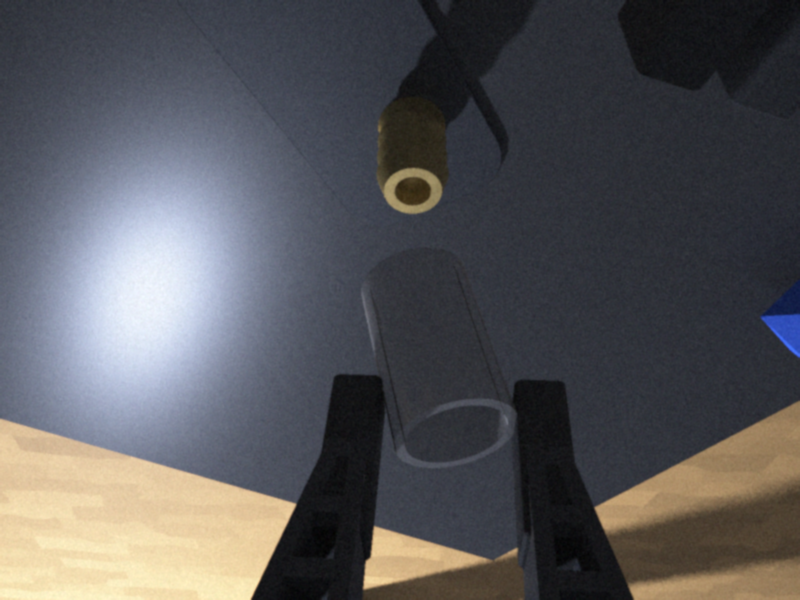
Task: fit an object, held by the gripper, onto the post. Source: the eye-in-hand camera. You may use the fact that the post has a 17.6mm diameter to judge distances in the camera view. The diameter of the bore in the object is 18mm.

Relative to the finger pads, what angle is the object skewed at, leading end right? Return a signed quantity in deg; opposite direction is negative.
-15
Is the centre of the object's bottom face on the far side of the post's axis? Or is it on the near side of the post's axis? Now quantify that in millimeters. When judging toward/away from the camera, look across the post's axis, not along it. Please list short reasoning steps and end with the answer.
Leading end at [414, 285], post at [413, 191]
Gap along the axis ≈ 33.7 mm
Pushed straight on, it lands at [412, 179]
Its miss has a component of 11.7 px to the near side
Scale that way ≈ 3.36 px/mm
Offset = 11.7 / 3.36 = 3.5 mm
Final answer: 3.5 mm to the near side
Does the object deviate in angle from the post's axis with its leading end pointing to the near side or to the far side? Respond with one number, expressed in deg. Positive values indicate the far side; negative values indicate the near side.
-1
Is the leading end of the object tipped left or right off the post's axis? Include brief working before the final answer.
Leading end at [414, 285]
30 mm back along its center line: [449, 410]
If it were straight, that would be at [416, 411]
The difference has a component of 33.0 px right
At about 5.76 px/mm, that's 33.0 / 5.76 = 5.7 mm
Its back end leans asin(5.7 / 30) = 11° that way, so its leading end points left
Final answer: left
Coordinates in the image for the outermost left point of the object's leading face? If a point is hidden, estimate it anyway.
[361, 293]
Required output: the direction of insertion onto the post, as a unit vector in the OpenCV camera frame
[0.00, -0.74, 0.67]
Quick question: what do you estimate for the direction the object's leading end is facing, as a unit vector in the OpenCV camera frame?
[-0.19, -0.74, 0.65]
